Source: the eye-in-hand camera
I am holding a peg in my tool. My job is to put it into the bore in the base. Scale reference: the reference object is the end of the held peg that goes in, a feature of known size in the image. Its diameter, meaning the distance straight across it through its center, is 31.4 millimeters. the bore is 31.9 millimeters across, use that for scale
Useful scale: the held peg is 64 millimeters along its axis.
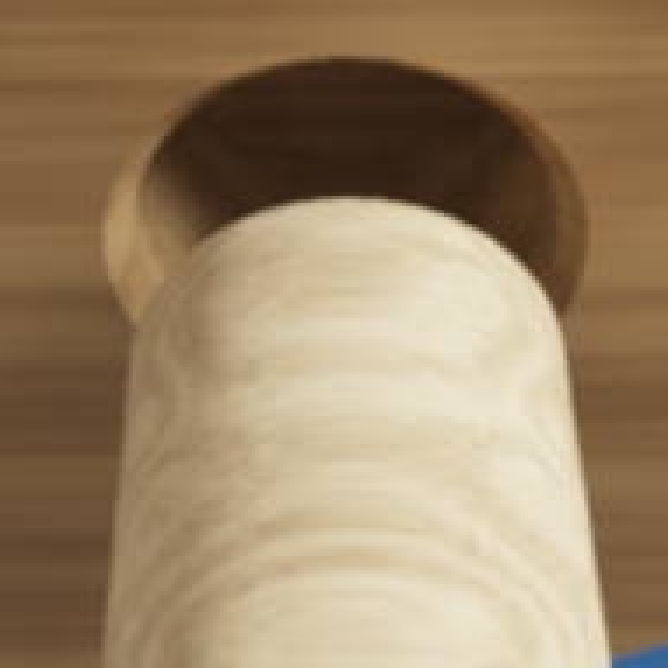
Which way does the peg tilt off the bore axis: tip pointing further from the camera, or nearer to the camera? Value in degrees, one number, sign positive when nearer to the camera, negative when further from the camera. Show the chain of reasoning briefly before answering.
Tip at (346,351)
20 mm back along its center line: (351,567)
If it were straight, that would be at (350,581)
The difference has a component of 12.8 px nearer to the camera
At about 10.22 px/mm, that's 12.8 / 10.22 = 1.3 mm
Its tail end leans asin(1.3 / 20) = 4° that way, so its tip points further from the camera
So: -4
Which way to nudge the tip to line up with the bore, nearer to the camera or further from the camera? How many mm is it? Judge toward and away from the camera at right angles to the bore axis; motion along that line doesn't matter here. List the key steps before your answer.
Tip at (346,351), bore at (345,245)
Gap along the axis ≈ 5.2 mm
Pushed straight in, it lands at (344,299)
Its miss has a component of 54.3 px further from the camera
Scale that way ≈ 9.85 px/mm
Offset = 54.3 / 9.85 = 5.5 mm
So: Nearer, 5.5 mm
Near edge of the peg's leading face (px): (342,204)
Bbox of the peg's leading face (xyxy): [160, 204, 531, 488]
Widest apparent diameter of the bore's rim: 428 px
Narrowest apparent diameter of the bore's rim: 317 px
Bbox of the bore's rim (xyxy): [132, 79, 559, 396]
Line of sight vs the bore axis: 44°
